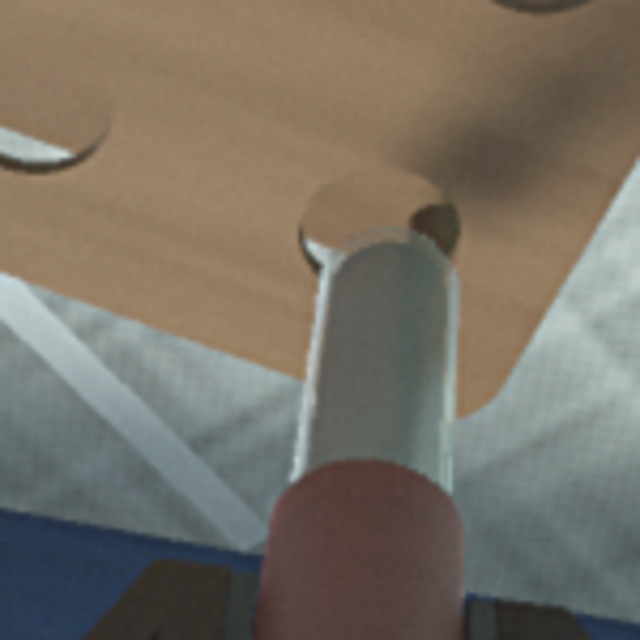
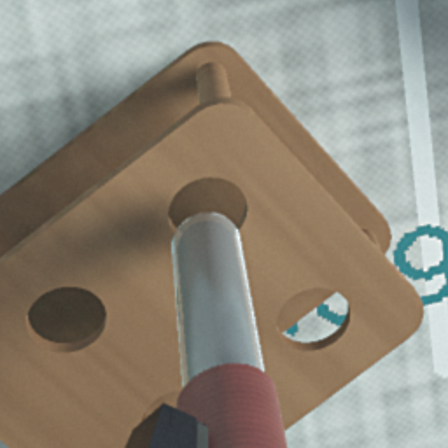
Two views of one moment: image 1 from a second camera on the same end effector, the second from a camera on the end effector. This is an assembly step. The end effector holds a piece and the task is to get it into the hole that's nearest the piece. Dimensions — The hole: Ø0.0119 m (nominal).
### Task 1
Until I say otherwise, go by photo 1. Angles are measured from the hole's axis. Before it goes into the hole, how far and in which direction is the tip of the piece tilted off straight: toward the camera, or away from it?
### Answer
2° away from the camera
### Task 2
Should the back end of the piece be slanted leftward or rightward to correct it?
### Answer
It should be slanted rightward.
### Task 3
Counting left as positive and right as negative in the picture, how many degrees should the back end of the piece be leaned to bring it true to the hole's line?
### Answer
-2°
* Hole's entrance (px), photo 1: [380, 235]
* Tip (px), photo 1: [390, 278]
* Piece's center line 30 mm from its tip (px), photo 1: [360, 611]
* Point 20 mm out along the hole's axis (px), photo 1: [370, 434]
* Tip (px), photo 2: [204, 237]
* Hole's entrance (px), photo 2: [208, 212]
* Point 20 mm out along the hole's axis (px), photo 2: [223, 325]
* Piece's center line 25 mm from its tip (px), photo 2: [227, 409]
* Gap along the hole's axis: 5.2 mm
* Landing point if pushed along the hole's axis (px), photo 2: [201, 212]
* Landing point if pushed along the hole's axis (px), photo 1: [392, 232]
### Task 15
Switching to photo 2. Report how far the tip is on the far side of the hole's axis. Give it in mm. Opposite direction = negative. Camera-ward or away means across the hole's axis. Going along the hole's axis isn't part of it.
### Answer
-0.2
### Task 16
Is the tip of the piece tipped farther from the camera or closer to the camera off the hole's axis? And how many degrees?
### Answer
Closer, 2°
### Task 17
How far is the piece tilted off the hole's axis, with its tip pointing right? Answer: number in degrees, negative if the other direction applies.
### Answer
0
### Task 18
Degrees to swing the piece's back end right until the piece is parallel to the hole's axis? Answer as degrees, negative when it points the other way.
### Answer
0
